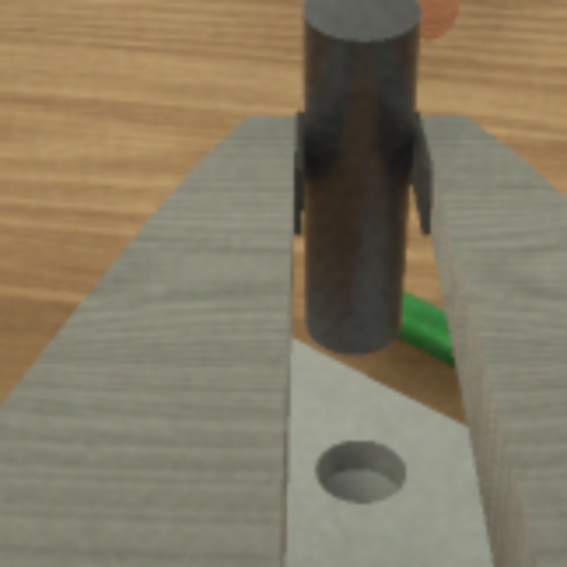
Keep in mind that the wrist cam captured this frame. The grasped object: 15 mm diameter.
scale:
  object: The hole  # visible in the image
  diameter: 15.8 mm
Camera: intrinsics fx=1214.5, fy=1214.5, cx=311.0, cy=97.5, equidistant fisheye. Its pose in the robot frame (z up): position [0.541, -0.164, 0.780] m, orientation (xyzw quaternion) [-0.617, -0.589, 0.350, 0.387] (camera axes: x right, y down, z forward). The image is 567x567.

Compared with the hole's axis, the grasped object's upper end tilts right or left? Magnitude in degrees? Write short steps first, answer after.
Tip at (353, 320)
50 mm back along its center line: (361, 46)
If it were straight, that would be at (368, 21)
The difference has a component of 5.3 px left
At about 7.59 px/mm, that's 5.3 / 7.59 = 0.7 mm
Its upper end leans asin(0.7 / 50) = 1° that way, so its tip points right
Final answer: 1° left
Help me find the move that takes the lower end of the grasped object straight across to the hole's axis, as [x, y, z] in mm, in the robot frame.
[-1.4, 3.0, 0.0]
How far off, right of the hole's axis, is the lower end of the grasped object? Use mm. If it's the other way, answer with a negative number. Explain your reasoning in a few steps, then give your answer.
Tip at (353, 320), hole at (361, 471)
Gap along the axis ≈ 34.4 mm
Pushed straight in, it lands at (344, 477)
Its miss has a component of 16.5 px left
Scale that way ≈ 5.82 px/mm
Offset = 16.5 / 5.82 = 2.8 mm
Final answer: -2.8
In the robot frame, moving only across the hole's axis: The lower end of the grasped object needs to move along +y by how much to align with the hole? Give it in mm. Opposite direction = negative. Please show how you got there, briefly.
Move right ≈ 2.8 mm, along [0.13, 0.99, 0.00]
Move farther from the camera ≈ 1.8 mm, along [-0.99, 0.13, 0.00]
y: 2.8 × 0.99 + 1.8 × 0.13 = 3.0 mm
Final answer: +3.0
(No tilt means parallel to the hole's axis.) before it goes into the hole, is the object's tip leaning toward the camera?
no
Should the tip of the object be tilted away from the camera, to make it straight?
No
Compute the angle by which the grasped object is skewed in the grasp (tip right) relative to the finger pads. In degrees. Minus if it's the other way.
0
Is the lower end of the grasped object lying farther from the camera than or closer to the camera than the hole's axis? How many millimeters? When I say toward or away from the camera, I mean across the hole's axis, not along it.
1.8 mm closer
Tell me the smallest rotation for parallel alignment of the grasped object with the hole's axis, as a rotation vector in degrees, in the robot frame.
[-2, -8, 0]
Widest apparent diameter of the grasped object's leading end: 97 px
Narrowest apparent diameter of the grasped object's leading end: 68 px
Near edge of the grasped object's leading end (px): (350, 355)
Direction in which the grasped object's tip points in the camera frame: [0.00, 0.82, 0.57]
